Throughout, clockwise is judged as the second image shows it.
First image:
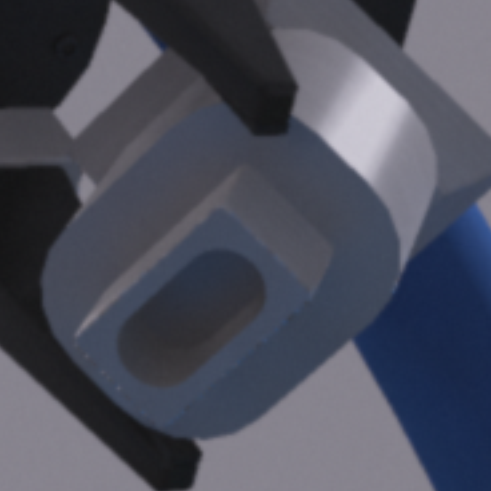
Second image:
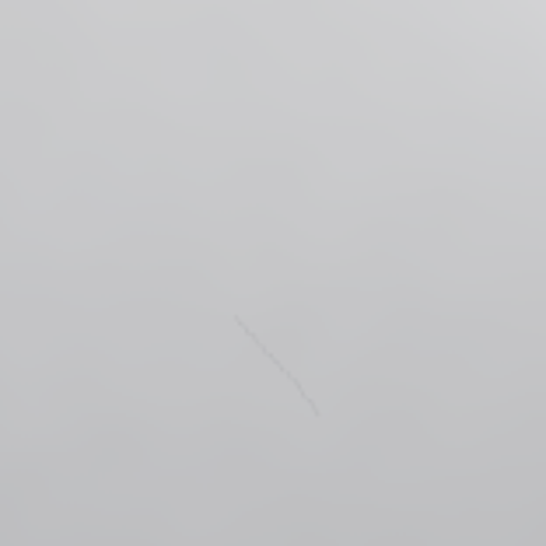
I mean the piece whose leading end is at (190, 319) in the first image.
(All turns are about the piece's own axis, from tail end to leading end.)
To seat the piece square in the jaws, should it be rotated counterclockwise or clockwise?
clockwise
